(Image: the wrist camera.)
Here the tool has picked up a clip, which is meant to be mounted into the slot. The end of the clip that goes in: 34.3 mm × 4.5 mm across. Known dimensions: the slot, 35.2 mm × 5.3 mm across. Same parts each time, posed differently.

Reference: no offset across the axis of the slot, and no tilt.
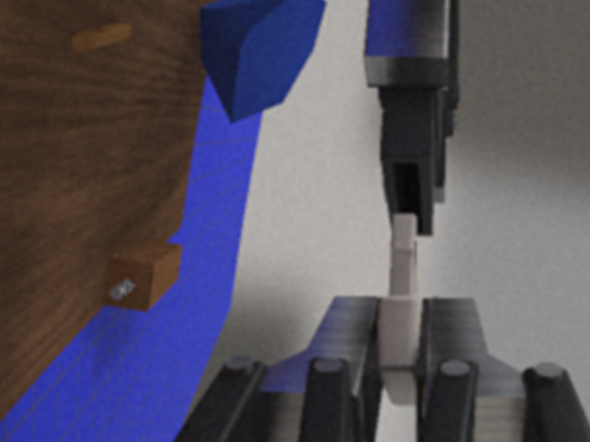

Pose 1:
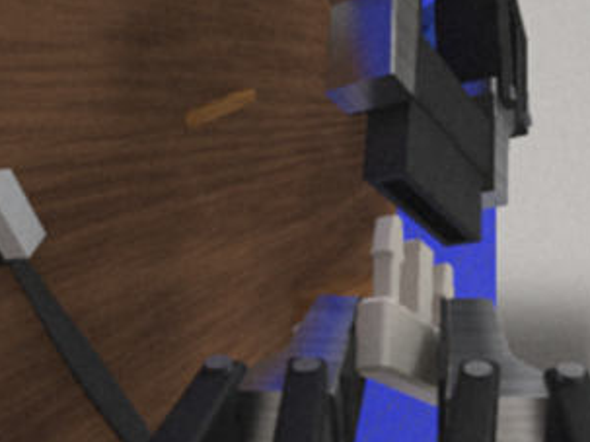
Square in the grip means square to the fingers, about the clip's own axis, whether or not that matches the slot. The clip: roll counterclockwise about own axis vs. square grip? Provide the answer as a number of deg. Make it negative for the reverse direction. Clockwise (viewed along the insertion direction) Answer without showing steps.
22
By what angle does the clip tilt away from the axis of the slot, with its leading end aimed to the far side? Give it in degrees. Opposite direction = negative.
0
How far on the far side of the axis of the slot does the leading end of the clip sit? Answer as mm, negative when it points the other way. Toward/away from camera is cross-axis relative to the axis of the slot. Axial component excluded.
-4
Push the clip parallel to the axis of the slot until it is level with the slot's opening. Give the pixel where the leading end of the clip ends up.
(418, 206)
